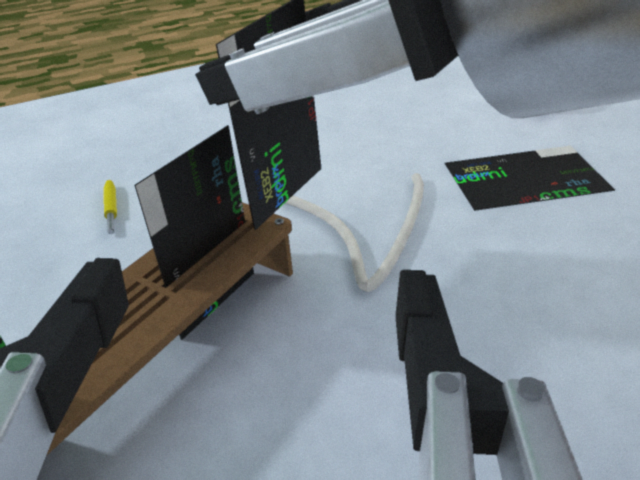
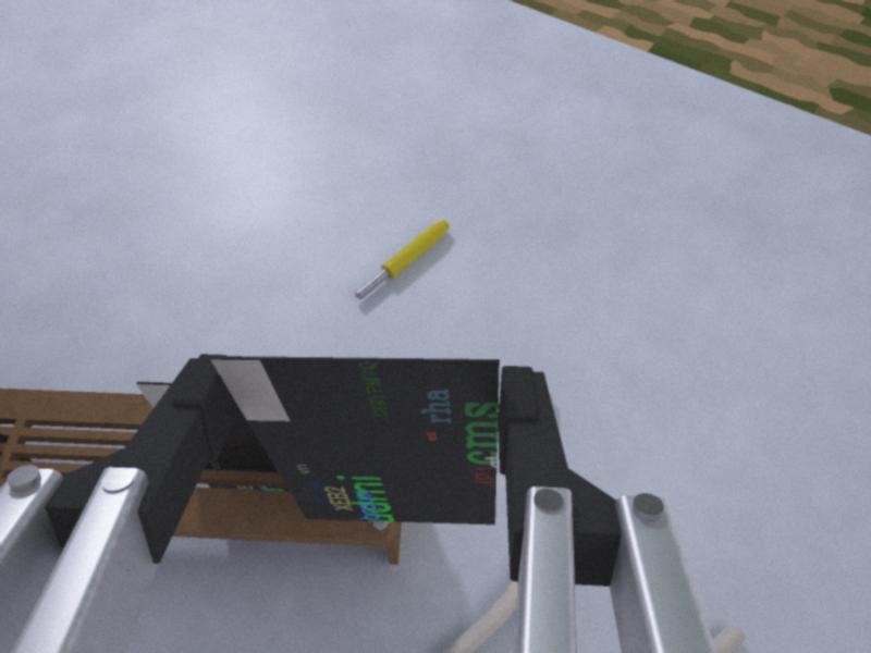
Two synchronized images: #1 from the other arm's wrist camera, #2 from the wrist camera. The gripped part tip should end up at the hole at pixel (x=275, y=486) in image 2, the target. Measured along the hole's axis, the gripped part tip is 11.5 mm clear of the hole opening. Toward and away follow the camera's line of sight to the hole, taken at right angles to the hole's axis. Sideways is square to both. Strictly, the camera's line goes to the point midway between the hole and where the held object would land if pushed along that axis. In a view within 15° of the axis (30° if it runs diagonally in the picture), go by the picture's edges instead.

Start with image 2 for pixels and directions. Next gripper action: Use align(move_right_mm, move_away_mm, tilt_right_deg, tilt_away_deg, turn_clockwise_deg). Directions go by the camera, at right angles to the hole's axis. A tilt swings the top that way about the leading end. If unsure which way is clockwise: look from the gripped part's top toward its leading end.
align(-30.7, 29.3, 2, -1, 0)
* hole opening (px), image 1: (217, 255)
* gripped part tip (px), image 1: (289, 197)
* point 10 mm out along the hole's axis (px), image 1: (213, 237)
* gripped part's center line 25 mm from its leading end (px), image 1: (283, 153)
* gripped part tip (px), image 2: (400, 520)
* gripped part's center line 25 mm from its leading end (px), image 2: (390, 486)
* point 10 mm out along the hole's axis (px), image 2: (269, 473)
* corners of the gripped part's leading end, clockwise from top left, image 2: (311, 516), (490, 522), (490, 525), (311, 519)
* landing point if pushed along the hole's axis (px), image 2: (402, 534)
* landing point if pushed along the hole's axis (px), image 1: (292, 217)
